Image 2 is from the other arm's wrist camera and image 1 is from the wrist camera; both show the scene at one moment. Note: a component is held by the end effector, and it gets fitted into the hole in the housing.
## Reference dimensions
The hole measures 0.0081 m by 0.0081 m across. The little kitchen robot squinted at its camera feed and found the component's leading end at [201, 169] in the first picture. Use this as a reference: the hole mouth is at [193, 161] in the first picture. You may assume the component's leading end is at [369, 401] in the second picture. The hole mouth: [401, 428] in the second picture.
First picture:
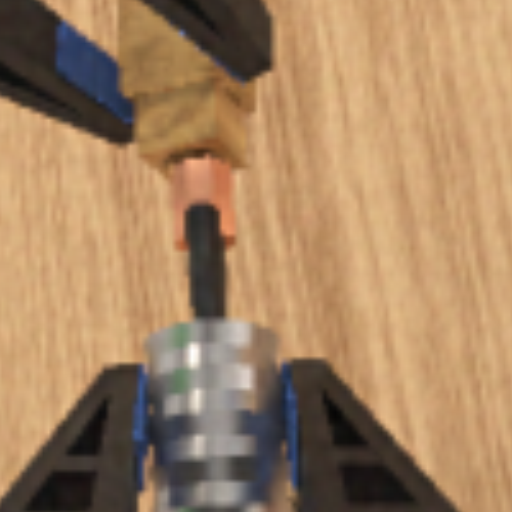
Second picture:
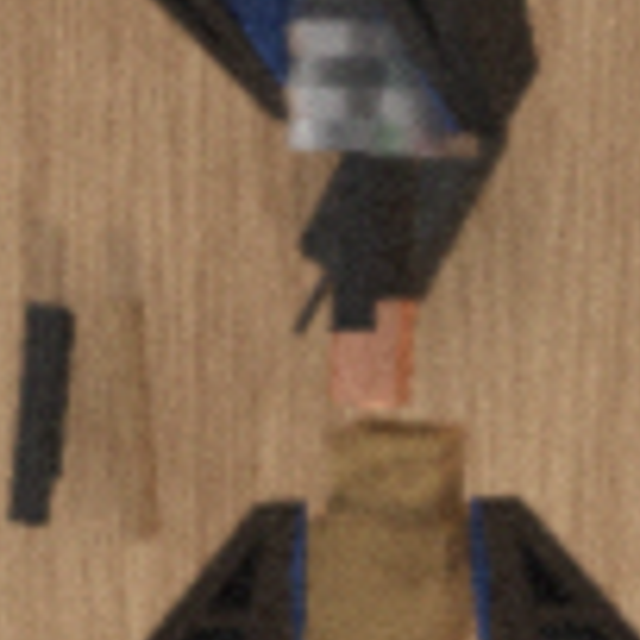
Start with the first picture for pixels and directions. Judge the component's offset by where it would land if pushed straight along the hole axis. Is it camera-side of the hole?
Yes.
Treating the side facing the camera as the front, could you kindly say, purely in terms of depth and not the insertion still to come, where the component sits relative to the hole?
In front of it
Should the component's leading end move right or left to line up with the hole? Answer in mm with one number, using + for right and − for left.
-1.0
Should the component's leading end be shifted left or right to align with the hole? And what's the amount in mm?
left, 1.0 mm
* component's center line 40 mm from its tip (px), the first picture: [219, 473]
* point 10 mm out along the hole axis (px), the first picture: [197, 231]
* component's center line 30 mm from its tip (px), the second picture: [384, 86]
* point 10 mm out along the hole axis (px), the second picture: [406, 329]
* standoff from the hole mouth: 3.0 mm
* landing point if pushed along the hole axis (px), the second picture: [368, 431]
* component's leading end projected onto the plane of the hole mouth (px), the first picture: [200, 148]
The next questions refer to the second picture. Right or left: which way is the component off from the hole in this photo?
It's off to the left.
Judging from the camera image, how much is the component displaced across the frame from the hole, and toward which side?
3.3 mm toward the left
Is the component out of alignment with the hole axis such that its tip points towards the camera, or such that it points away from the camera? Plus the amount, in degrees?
0.0°
